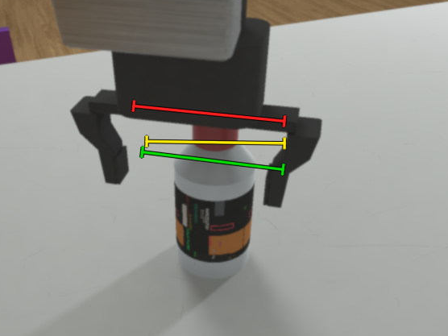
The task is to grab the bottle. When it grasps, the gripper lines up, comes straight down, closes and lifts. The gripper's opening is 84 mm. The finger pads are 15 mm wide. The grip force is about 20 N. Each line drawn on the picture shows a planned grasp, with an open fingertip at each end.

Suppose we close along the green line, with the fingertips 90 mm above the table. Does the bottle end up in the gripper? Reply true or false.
false
